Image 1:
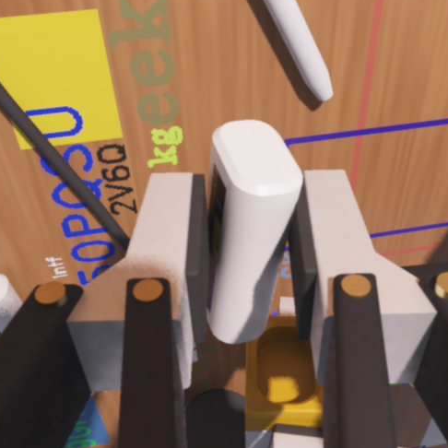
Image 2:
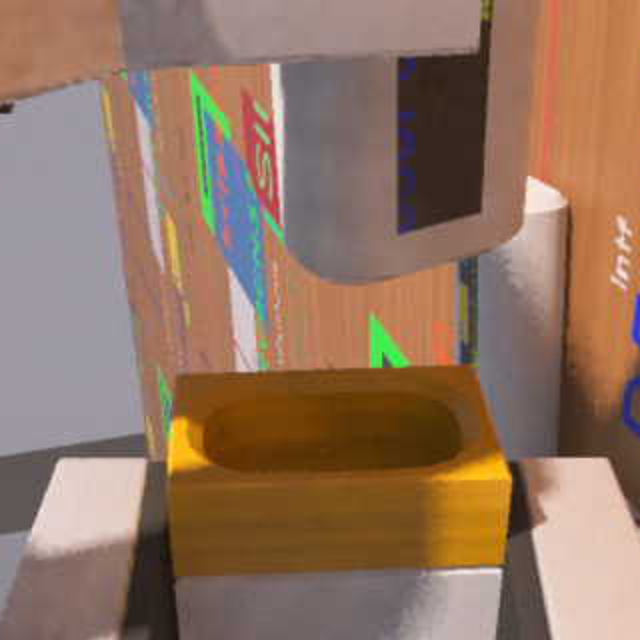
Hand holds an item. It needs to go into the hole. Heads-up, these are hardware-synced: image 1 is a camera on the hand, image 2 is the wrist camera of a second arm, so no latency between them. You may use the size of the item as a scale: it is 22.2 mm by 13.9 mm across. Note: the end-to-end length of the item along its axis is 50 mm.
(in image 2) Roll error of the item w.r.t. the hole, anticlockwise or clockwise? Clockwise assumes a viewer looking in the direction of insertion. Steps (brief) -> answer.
Across its tip, its midline runs from x=307, y=265 to x=495, y=215
Matched to the hole, that would run from x=298, y=247 to x=507, y=232
So it's rolled about 20° anticlockwise
=> anticlockwise
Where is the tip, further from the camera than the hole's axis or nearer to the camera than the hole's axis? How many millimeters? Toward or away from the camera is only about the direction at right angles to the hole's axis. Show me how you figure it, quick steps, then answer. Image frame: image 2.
Image 2: tip at x=403, y=240, hole at x=331, y=419
Image 1: tip at x=230, y=308, hole at x=286, y=359
Let g be the gap along the axis, d the offset away from image 2's camera, and s the offset to the right in image 2
s ≈ 6.2 mm
In image 2 it looks 16.6 mm out along the axis: 0.87 g + 0.49 d - 0.02 s = 16.6
In image 1 it looks -14.7 mm across the axis (right is positive): -1.0 d + 0.01 s = -14.7
Solving: g = 10.9 mm, d = 14.8 mm
=> further, 14.8 mm
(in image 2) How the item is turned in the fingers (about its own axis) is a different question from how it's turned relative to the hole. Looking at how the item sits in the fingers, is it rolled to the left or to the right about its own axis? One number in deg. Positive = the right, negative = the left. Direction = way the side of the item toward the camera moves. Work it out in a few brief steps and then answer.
Across its tip, its midline runs from x=307, y=265 to x=495, y=215
Square in the fingers, that would run from x=298, y=249 to x=507, y=230
So it's rolled about 18° to the right
=> 18
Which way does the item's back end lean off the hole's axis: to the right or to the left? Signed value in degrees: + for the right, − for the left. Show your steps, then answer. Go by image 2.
Tip at x=403, y=240
10 mm back along its center line: x=403, y=136
If it were straight, that would be at x=407, y=130
The difference has a component of 3.4 px to the left
At about 11.38 px/mm, that's 3.4 / 11.38 = 0.3 mm
Its back end leans asin(0.3 / 10) = 2° that way, so its tip points to the right
=> -2
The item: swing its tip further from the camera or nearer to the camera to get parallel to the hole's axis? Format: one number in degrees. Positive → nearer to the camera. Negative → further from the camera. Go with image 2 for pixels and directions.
8
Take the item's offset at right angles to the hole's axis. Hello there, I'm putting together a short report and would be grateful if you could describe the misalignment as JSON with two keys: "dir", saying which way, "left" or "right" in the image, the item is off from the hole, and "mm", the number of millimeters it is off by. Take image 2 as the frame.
{"dir": "right", "mm": 6.2}
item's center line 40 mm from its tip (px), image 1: x=250, y=189
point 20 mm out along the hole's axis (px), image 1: x=289, y=308
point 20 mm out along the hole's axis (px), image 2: x=331, y=198
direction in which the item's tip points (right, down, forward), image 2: [0.04, 0.70, 0.71]
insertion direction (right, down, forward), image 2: [0.01, 0.79, 0.61]
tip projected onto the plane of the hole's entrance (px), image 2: x=399, y=346
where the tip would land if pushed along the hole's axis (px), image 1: x=231, y=335
